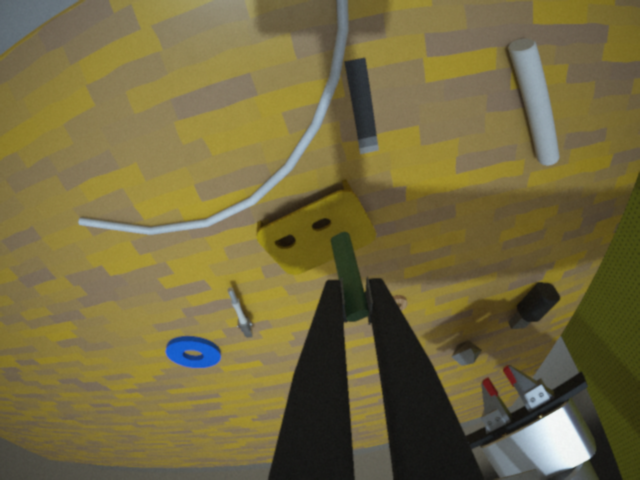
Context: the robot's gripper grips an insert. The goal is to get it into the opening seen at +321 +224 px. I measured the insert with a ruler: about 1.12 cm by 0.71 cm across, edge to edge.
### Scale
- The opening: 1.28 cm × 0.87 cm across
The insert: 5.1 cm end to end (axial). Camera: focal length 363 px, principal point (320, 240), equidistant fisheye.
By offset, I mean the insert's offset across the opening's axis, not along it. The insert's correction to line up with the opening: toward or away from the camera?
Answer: Away

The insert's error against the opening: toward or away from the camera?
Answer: Toward

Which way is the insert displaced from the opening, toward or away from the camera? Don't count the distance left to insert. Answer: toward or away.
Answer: toward

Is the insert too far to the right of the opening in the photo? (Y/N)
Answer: Y

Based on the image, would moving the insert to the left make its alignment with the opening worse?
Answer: No

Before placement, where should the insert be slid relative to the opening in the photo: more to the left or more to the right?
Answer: It should be slid more to the left.

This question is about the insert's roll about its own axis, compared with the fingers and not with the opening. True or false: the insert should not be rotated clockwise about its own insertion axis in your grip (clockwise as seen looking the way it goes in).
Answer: False

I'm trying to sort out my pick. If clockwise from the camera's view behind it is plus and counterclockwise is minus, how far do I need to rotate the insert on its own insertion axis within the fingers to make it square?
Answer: 30°

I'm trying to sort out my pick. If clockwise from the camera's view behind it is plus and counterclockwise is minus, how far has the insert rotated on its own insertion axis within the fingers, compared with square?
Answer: -30°
